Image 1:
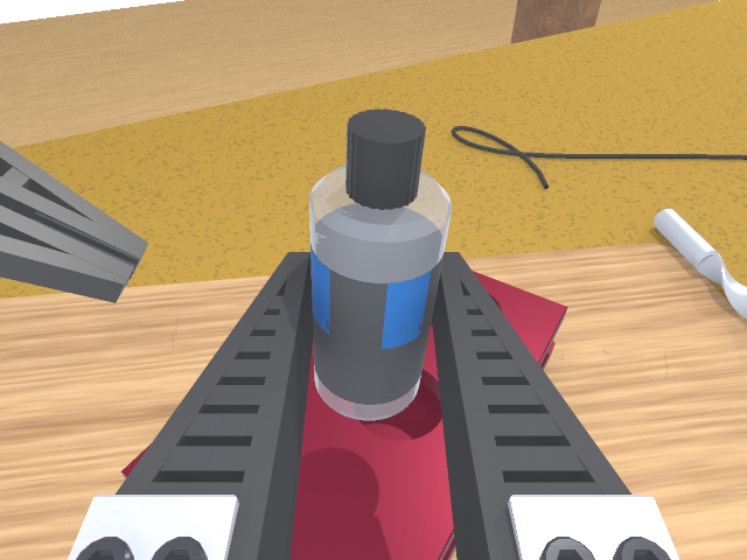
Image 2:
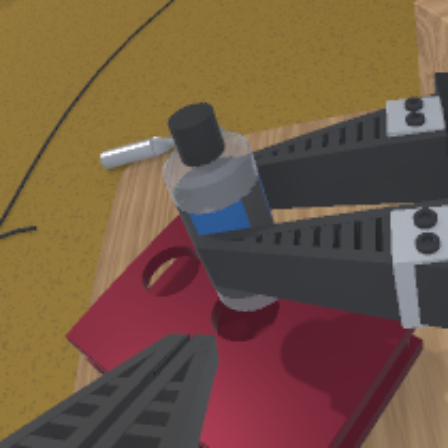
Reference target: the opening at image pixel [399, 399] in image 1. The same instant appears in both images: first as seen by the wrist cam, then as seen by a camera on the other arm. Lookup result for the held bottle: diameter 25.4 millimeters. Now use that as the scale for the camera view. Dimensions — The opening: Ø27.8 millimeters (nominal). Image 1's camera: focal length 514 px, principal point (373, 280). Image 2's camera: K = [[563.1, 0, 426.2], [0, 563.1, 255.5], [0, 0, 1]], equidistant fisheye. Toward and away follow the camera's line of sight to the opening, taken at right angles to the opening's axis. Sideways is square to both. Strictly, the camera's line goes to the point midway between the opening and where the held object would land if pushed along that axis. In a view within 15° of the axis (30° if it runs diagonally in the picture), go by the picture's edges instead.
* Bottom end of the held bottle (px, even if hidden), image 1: (366, 380)
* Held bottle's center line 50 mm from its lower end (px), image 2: (207, 164)
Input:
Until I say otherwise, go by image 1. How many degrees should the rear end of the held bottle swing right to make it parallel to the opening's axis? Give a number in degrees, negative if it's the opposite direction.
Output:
-3
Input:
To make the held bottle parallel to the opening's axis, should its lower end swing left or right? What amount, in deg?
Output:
Right, 3 degrees
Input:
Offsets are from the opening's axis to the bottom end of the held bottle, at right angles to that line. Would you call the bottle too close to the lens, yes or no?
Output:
Yes
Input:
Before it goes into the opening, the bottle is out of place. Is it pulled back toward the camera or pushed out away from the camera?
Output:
Pulled back
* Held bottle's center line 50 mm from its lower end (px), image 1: (380, 208)
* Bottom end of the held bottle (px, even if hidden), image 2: (255, 284)
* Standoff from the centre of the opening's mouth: 26.7 mm
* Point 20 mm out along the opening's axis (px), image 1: (401, 355)
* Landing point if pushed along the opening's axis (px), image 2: (276, 329)
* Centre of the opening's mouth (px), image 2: (244, 311)
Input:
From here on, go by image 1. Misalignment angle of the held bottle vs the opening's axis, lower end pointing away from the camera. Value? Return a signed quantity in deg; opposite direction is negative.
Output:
0
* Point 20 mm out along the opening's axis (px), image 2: (228, 278)
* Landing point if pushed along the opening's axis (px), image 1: (367, 439)
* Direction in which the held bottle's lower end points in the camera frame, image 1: [-0.06, 0.75, 0.66]
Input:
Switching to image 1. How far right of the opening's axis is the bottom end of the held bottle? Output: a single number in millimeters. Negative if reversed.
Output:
-8.8
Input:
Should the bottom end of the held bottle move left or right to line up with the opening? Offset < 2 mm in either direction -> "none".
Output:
Right
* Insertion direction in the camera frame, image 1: [0.00, 0.75, 0.66]
